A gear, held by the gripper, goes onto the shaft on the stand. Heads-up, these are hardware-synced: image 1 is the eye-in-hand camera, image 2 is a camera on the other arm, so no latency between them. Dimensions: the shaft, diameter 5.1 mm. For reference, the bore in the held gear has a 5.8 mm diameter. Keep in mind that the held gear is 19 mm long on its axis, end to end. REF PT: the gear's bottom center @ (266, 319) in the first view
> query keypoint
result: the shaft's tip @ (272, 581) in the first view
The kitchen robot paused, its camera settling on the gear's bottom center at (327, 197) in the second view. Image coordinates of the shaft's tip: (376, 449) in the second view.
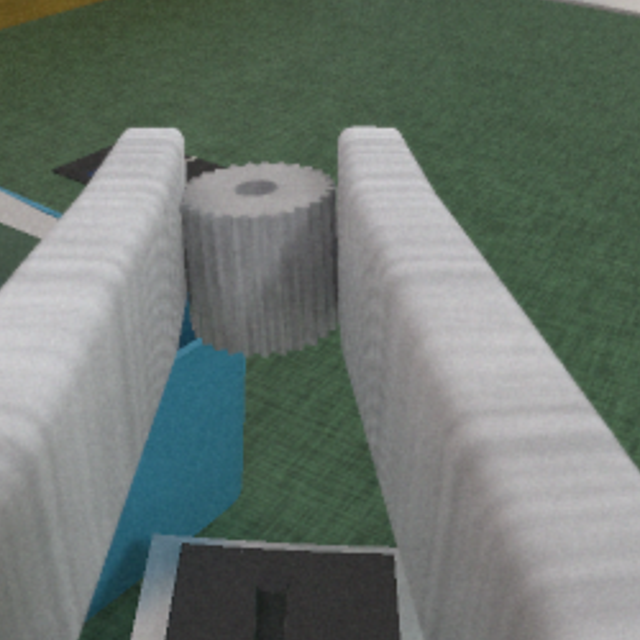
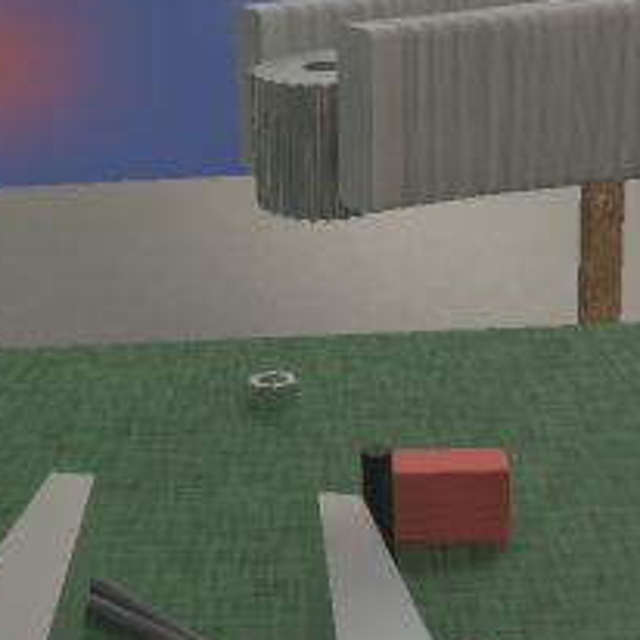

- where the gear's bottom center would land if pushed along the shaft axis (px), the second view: (337, 466)
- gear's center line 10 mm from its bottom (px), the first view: (260, 252)
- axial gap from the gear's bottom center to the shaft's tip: 42.0 mm

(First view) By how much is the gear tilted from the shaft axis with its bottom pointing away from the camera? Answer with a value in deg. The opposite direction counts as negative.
-3

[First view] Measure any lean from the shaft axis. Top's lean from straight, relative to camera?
3° away from the camera.
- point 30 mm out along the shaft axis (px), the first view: (280, 429)
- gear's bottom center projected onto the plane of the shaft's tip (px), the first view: (257, 541)
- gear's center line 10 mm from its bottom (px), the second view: (324, 130)

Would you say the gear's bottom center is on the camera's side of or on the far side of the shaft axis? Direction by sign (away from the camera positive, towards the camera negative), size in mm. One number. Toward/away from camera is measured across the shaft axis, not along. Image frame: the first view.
8.7

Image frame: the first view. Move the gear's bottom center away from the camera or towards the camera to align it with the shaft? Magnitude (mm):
8.7 mm towards

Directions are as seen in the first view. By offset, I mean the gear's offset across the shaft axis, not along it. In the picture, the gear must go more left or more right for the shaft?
More right

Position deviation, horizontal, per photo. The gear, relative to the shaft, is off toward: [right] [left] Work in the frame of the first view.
Left
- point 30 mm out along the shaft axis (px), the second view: (371, 265)

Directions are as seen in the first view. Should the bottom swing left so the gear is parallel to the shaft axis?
yes
